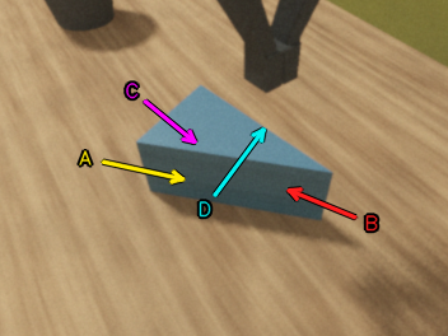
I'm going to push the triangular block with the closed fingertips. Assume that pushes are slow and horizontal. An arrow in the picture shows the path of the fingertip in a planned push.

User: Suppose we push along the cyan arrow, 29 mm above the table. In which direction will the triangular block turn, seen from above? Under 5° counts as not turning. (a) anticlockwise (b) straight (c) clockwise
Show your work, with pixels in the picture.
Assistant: The push goes from (215, 194) to (263, 129).
In the picture, it goes mostly up.
The center of mass is at (221, 156). Projected to the push's height, it's at (220, 144).
The push's line passes right of the center of mass.
Pushing up, right of the center of mass, turns it counterclockwise.
Answer: a
